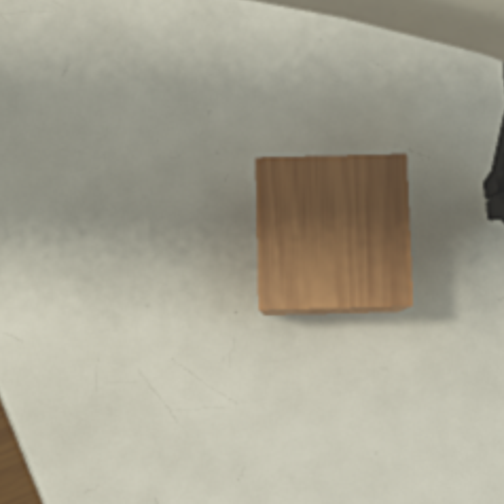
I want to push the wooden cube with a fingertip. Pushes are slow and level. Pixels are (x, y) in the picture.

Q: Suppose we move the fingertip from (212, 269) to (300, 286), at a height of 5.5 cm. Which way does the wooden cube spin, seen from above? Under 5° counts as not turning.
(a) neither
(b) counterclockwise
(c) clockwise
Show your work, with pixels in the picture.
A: In the picture, it goes mostly right.
The center of mass is at (331, 239). Projected to the push's height, it's at (332, 233).
The push's line passes below the center of mass.
Pushing right, below the center of mass, turns it counterclockwise.
Answer: b
